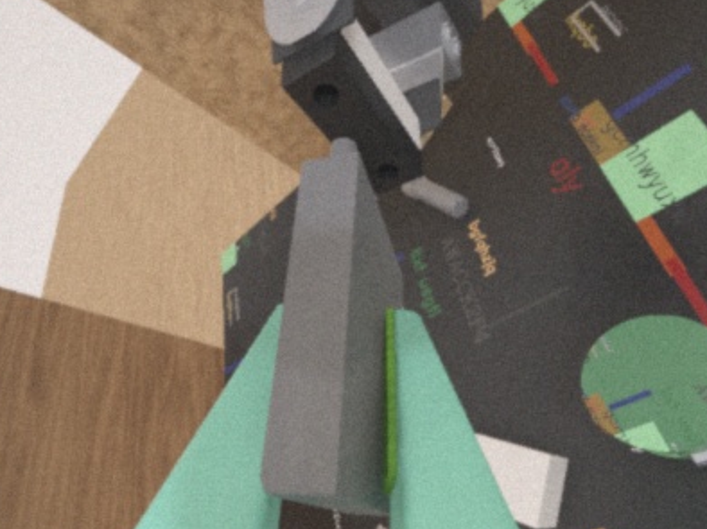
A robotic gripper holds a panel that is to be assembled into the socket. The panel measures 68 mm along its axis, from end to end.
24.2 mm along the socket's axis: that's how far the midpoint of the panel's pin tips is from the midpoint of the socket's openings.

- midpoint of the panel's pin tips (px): (363,195)
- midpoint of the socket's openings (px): (360,137)
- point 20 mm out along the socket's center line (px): (360,197)
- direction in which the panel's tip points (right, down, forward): [0.06, -0.90, 0.43]
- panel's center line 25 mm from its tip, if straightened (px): (365,289)
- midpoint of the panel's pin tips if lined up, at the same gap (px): (361,210)
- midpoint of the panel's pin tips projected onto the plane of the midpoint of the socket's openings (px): (362,120)
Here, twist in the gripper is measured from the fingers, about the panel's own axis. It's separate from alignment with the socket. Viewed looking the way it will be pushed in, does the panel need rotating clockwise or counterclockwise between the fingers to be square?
clockwise
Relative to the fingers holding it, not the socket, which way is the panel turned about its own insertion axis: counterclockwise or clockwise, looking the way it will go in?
Counterclockwise
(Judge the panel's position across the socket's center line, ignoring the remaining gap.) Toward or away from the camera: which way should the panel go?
Away from the camera
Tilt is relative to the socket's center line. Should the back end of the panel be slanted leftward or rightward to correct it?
It should be slanted rightward.
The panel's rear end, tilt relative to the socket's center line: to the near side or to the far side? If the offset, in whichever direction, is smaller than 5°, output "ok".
ok
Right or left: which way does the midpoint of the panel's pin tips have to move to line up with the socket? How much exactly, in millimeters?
0.6 mm left
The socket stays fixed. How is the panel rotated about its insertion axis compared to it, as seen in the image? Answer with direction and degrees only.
clockwise 16 degrees
